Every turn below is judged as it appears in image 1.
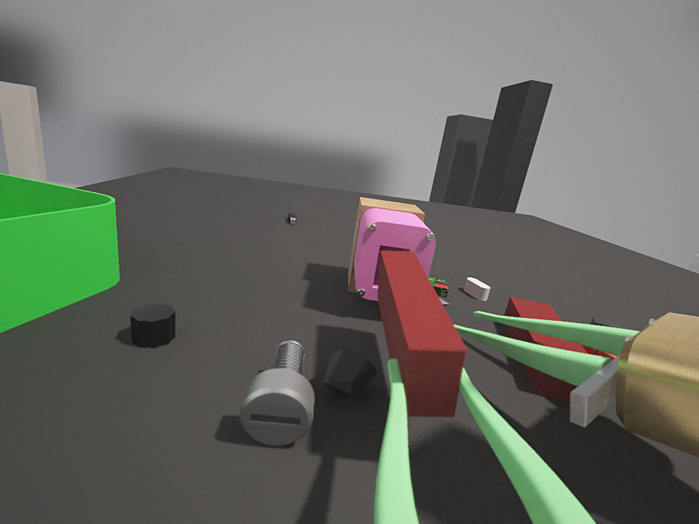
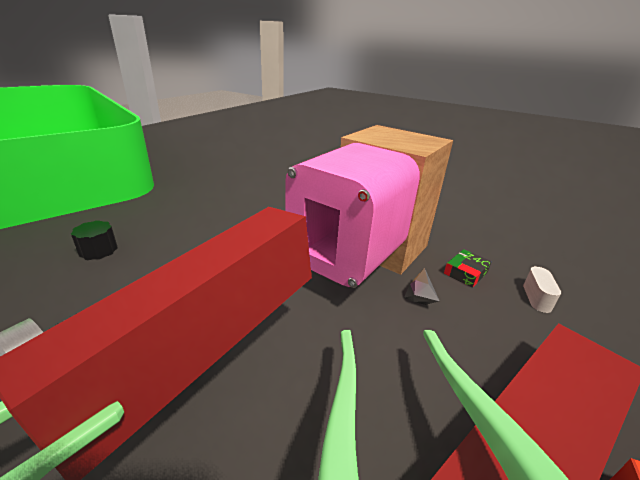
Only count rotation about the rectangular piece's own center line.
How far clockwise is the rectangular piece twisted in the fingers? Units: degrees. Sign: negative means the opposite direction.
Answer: 2.4
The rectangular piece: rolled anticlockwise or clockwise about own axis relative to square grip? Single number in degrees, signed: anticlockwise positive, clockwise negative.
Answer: -2.4
